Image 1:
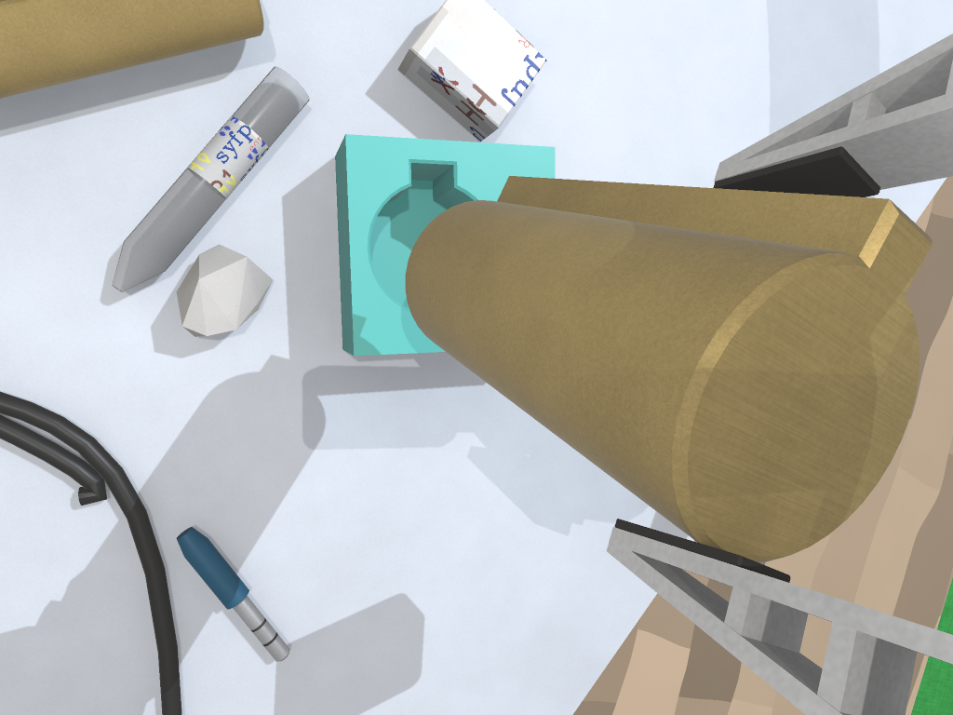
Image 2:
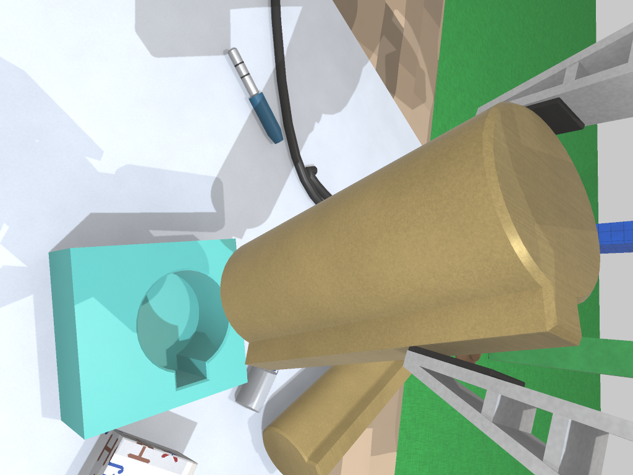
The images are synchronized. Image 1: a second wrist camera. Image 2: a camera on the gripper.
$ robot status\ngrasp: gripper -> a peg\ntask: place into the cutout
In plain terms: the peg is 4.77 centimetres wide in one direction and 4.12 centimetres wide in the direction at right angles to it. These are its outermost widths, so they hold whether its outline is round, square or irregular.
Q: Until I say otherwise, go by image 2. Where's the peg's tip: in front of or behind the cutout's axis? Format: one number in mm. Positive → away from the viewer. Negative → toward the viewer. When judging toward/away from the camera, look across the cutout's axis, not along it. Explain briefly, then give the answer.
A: Image 2: tip at x=269, y=293, cutout at x=188, y=319
Image 1: tip at x=477, y=279, cutout at x=435, y=249
Let g be the gap along the axis, d the offset away from image 2's camera, and s the offset downward in image 2
s ≈ -13.3 mm
In image 2 it looks 27.3 mm out along the axis: 0.48 g + 0.88 d + 0.06 s = 27.3
In image 1 it looks 8.1 mm out along the axis: 0.27 g - 0.83 d + 0.5 s = 8.1
Solving: g = 57.1 mm, d = 0.8 mm
Final answer: 0.8

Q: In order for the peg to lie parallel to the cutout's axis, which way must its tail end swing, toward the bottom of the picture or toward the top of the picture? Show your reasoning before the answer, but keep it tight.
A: Tip at x=269, y=293
50 mm back along its center line: x=360, y=261
If it were straight, that would be at x=377, y=295
The difference has a component of 31.5 px toward the top of the picture
At about 3.47 px/mm, that's 31.5 / 3.47 = 9.1 mm
Its tail end leans asin(9.1 / 50) = 10° that way, so its tip points toward the bottom of the picture
Final answer: down

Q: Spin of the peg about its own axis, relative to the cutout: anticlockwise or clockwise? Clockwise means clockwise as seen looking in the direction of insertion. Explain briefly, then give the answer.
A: Across its tip, its midline runs from x=258, y=354 to x=279, y=238
Matched to the cutout, that would run from x=282, y=353 to x=257, y=235
So it's rolled about 25° clockwise
Final answer: clockwise

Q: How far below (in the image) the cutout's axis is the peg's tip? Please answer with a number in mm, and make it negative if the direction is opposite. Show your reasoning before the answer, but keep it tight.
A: Tip at x=269, y=293, cutout at x=188, y=319
Gap along the axis ≈ 57.5 mm
Pushed straight in, it lands at x=193, y=291
Its miss has a component of 29.1 px toward the top of the picture
Scale that way ≈ 2.18 px/mm
Offset = 29.1 / 2.18 = 13.3 mm
Final answer: -13.3

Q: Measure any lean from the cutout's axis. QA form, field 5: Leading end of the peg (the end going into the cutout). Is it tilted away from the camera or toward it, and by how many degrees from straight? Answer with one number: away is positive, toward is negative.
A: 8°

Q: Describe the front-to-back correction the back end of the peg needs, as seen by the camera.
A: Leaning away from the camera
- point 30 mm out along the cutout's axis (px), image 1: x=460, y=240
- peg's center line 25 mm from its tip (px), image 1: x=520, y=297
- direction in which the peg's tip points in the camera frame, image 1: [-0.40, -0.28, 0.88]
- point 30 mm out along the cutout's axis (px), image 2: x=223, y=324
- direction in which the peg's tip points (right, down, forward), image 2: [-0.60, 0.28, 0.75]
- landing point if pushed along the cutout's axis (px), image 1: x=426, y=285

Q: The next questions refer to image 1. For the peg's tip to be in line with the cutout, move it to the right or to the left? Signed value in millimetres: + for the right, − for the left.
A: 3.5

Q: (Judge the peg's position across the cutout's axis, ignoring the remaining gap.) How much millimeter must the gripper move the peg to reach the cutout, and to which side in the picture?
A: 3.5 mm to the right
